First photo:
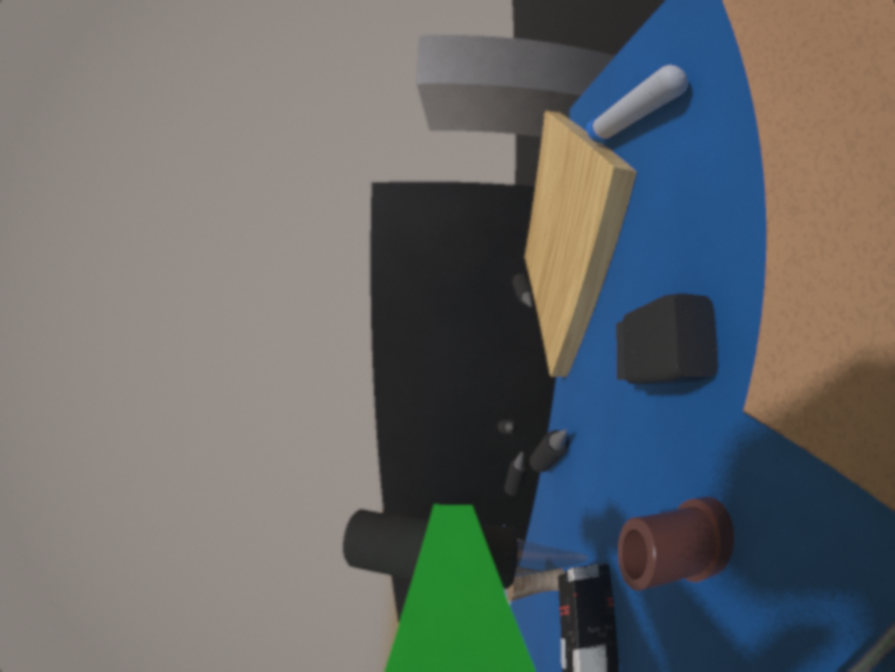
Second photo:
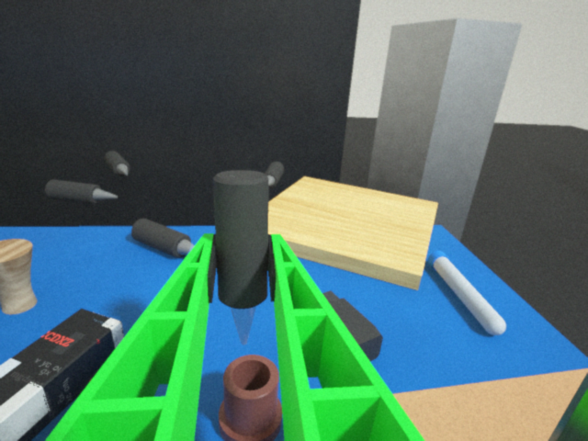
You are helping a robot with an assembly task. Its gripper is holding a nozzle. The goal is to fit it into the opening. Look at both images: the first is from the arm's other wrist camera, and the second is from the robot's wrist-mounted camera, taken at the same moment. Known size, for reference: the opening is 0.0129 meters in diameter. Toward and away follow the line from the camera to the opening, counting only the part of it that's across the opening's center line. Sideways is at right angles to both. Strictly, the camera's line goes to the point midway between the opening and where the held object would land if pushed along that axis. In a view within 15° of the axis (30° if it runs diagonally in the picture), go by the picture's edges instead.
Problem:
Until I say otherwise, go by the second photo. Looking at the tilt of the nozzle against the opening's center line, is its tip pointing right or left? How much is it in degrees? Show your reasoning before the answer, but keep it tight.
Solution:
Tip at (243, 343)
50 mm back along its center line: (241, 198)
If it were straight, that would be at (244, 204)
The difference has a component of 3.3 px left
At about 3.58 px/mm, that's 3.3 / 3.58 = 0.9 mm
Its rear end leans asin(0.9 / 50) = 1° that way, so its tip points right
Answer: right, 1°
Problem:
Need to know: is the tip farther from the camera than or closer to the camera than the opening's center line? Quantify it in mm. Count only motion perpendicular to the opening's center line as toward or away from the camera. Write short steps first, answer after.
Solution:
The second photo: tip at (243, 343), opening at (251, 374)
The first photo: tip at (585, 557), opening at (633, 554)
Let g be the gap along the axis, d the offset away from the second photo's camera, and s the offset to the right in the second photo
s ≈ -2.6 mm
In the second photo it looks 9.8 mm out along the axis: 0.67 g + 0.74 d + 0.01 s = 9.8
In the first photo it looks -1.0 mm across the axis (down is positive): -0.81 d - 0.58 s = -1.0
Solving: g = 11.2 mm, d = 3.1 mm
Answer: farther, 3.1 mm
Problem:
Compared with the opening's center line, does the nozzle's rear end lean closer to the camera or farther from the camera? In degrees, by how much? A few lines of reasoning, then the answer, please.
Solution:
Tip at (243, 343)
50 mm back along its center line: (241, 198)
If it were straight, that would be at (244, 204)
The difference has a component of 7.7 px farther from the camera
At about 1.36 px/mm, that's 7.7 / 1.36 = 5.7 mm
Its rear end leans asin(5.7 / 50) = 7° that way, so its tip points closer to the camera
Answer: farther, 7°
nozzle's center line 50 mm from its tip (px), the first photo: (379, 542)
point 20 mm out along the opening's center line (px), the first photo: (555, 565)
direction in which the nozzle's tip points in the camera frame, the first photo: [0.99, 0.05, -0.14]
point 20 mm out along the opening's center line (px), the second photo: (252, 328)
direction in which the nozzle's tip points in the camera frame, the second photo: [-0.03, 0.95, 0.32]
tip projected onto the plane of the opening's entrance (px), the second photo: (243, 367)
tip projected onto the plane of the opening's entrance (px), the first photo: (626, 551)
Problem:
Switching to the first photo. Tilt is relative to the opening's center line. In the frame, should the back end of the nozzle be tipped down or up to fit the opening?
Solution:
down
